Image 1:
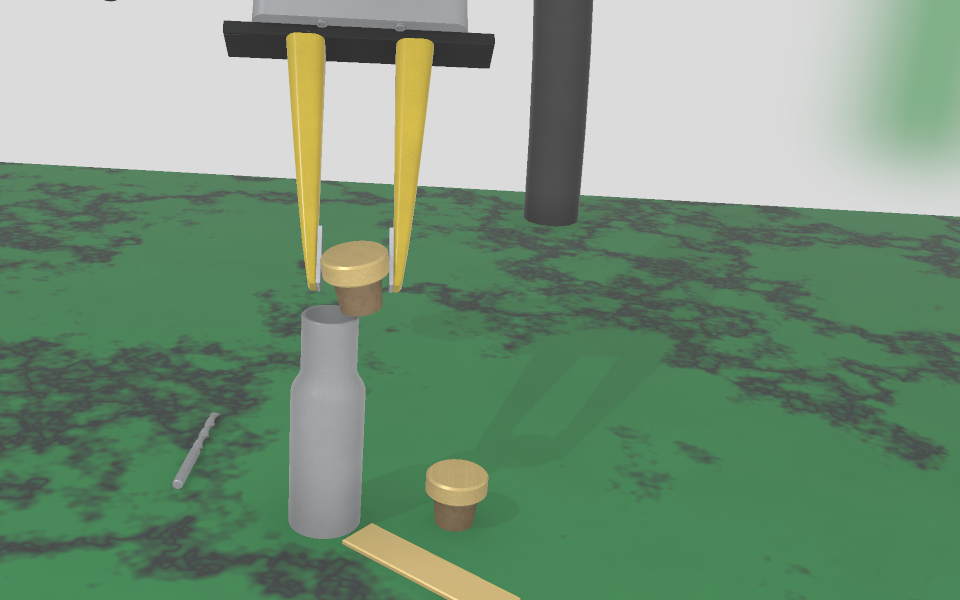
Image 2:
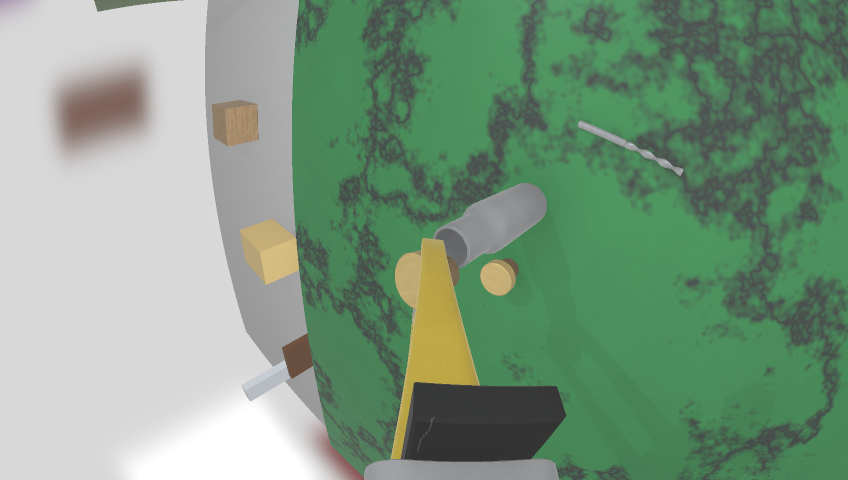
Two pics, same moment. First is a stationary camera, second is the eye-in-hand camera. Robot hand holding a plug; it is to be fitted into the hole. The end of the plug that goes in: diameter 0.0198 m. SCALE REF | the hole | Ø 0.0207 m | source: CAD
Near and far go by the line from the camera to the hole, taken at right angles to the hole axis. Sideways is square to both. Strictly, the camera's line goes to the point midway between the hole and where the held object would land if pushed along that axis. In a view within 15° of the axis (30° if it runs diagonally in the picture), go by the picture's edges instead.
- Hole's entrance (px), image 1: (330, 314)
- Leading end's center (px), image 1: (361, 306)
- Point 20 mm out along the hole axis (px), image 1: (331, 268)
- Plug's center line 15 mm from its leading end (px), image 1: (356, 274)
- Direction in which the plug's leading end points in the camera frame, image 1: [0.07, 0.89, 0.45]
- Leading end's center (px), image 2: (446, 271)
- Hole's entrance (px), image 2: (450, 247)
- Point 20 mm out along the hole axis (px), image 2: (425, 262)
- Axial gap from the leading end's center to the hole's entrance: 3 mm
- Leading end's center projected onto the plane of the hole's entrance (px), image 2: (449, 269)
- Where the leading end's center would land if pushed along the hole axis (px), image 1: (361, 313)
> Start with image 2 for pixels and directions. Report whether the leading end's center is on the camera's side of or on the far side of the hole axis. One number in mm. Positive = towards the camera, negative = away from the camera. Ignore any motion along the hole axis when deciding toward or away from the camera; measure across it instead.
-8
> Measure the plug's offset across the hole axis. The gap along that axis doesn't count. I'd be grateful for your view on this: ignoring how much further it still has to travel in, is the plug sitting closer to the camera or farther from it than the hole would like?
farther
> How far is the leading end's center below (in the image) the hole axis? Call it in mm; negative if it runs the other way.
10
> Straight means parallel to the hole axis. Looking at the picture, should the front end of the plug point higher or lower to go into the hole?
higher
